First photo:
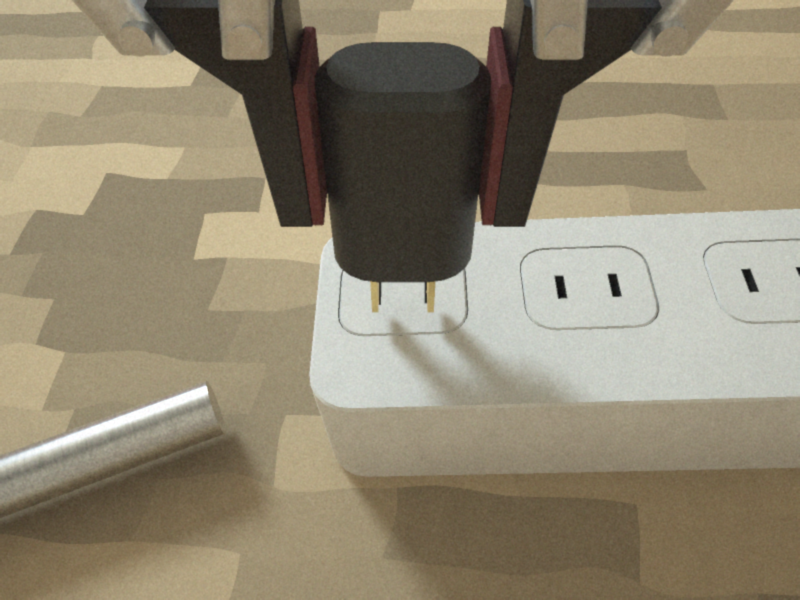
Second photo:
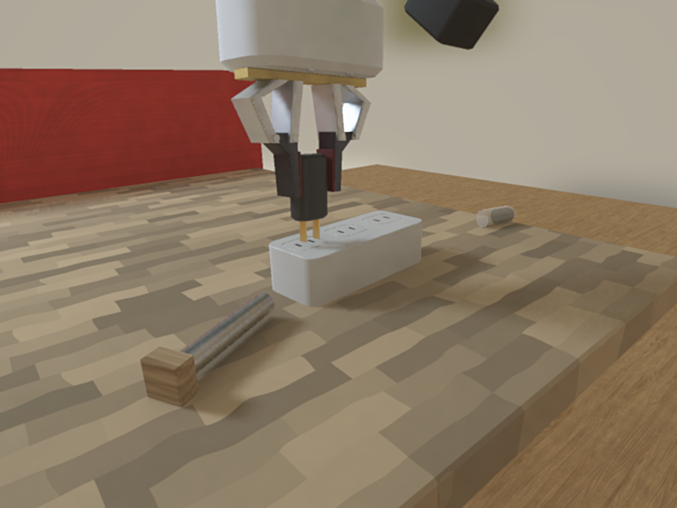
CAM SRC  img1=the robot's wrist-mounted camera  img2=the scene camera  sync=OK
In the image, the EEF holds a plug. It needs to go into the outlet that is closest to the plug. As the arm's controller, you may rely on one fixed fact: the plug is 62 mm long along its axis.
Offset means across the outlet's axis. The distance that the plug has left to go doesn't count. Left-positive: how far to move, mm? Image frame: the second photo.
4.0 mm
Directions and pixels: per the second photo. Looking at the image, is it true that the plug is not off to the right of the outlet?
No
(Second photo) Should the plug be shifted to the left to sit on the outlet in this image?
Yes
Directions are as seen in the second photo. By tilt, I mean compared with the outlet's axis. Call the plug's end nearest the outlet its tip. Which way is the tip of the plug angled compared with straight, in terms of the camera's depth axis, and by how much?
Toward the camera, 3.9°
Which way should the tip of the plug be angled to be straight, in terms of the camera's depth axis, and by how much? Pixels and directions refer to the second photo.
Away from the camera, 3.9°
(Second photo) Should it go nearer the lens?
No
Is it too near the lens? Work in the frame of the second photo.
Yes
